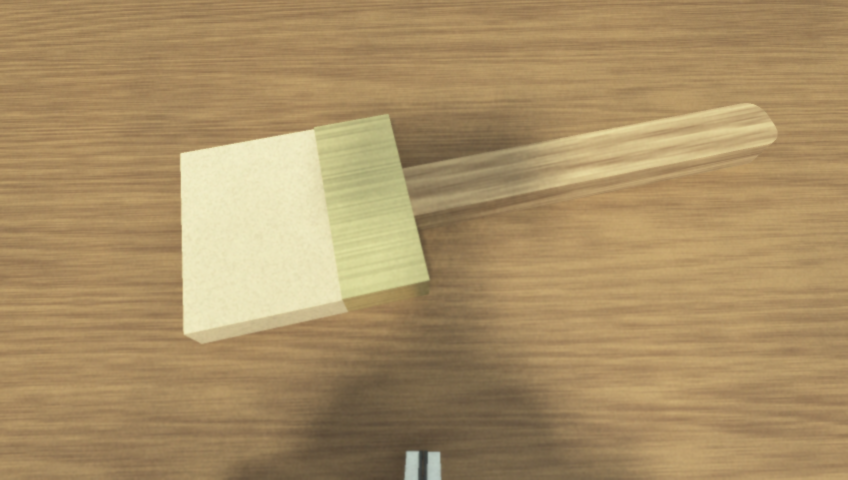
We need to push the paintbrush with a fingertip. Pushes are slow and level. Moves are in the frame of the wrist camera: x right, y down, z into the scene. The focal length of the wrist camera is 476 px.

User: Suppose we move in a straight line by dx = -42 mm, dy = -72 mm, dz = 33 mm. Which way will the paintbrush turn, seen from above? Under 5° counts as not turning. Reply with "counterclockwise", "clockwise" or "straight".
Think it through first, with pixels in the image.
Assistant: The push goes from (423, 467) to (294, 202).
In the image, it goes mostly up.
The center of mass is at (412, 199).
The push's line passes left of the center of mass.
Pushing up, left of the center of mass, turns it clockwise.
Answer: clockwise

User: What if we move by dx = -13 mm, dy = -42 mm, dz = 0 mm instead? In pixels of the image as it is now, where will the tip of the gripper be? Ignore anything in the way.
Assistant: (372, 305)
